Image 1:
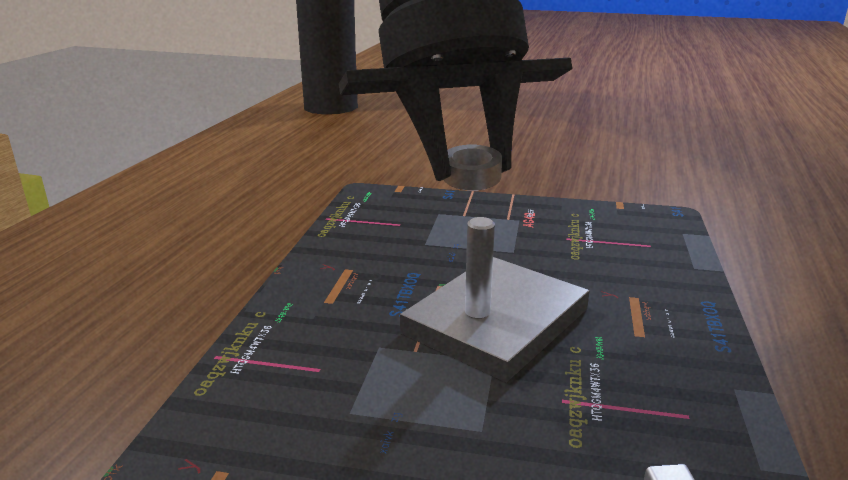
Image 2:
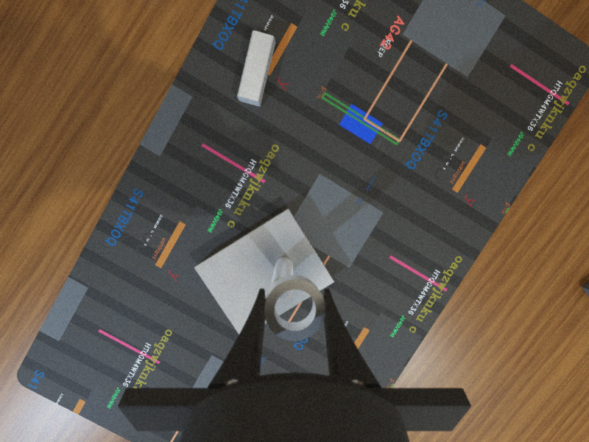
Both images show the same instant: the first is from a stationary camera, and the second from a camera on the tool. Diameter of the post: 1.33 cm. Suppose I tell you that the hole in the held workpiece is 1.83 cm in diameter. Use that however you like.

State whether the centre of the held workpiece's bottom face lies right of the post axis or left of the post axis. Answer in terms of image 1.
left
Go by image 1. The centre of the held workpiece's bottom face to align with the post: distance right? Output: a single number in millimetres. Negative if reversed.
5.2
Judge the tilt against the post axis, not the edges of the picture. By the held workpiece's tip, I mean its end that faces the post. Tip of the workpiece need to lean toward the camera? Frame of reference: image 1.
Yes
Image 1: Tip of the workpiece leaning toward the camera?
No
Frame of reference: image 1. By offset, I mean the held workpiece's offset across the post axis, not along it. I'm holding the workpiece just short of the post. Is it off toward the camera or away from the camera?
It's off toward the camera.
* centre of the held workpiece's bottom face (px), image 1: (471, 177)
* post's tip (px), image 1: (481, 221)
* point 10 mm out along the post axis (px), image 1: (481, 202)
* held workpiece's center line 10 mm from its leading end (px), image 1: (472, 157)
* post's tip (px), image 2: (282, 288)
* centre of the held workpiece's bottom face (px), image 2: (293, 303)
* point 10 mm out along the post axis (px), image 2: (281, 295)
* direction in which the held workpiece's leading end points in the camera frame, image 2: [-0.07, 0.00, 1.00]
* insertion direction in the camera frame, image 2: [-0.02, -0.09, 1.00]
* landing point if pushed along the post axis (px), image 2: (293, 286)
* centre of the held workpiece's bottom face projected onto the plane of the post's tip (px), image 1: (470, 224)
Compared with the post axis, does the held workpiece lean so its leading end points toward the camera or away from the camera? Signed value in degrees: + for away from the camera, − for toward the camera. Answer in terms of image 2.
5
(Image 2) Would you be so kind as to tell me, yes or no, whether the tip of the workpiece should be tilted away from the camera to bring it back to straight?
No
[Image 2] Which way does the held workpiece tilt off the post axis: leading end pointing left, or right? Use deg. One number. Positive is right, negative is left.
-3
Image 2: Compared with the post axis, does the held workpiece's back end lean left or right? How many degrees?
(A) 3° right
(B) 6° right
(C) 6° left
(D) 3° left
A
